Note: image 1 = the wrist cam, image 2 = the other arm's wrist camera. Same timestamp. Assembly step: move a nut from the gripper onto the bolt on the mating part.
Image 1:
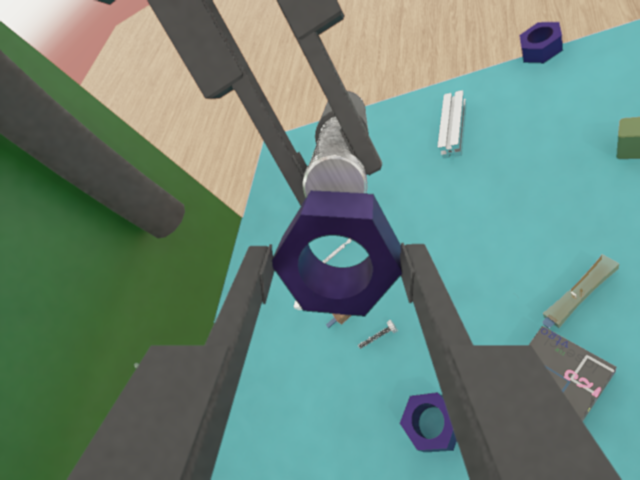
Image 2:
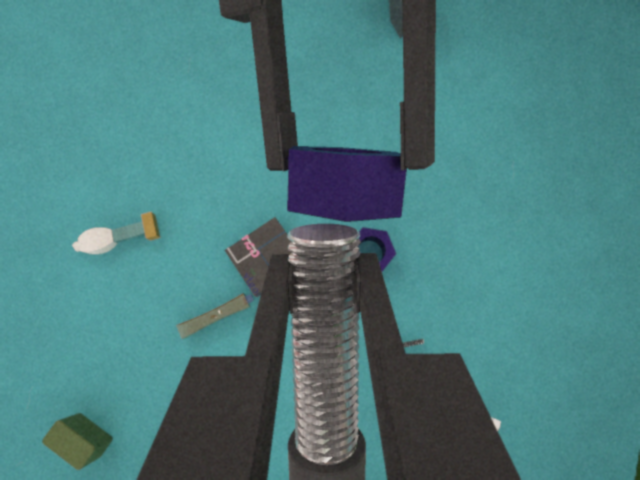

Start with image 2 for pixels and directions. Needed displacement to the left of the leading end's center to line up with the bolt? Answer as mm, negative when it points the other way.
+6.5
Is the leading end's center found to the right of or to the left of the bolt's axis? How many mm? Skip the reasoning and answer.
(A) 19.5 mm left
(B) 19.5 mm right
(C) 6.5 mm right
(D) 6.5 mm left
C
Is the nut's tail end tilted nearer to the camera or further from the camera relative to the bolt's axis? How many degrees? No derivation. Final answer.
1° further
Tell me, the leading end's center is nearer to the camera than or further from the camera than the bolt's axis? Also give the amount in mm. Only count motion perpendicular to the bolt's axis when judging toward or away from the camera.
17.9 mm further
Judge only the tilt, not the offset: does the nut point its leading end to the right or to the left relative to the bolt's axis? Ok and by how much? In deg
4° left
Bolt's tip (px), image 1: (334, 187)
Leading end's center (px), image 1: (340, 239)
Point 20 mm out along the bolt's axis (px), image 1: (331, 208)
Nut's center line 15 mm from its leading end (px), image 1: (336, 260)
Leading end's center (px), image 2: (342, 208)
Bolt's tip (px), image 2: (323, 231)
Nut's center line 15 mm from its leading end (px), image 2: (345, 166)
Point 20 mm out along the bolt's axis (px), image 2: (322, 168)
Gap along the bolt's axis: 3.8 mm
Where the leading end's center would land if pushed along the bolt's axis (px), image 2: (342, 218)
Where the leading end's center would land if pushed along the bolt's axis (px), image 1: (340, 234)
